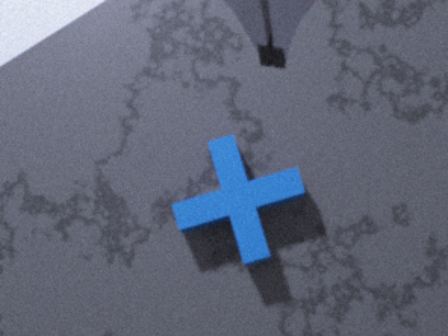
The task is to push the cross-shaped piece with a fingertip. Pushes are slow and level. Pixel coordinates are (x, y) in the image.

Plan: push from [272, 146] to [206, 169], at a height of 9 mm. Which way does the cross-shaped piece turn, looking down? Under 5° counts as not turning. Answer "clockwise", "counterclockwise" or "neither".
counterclockwise
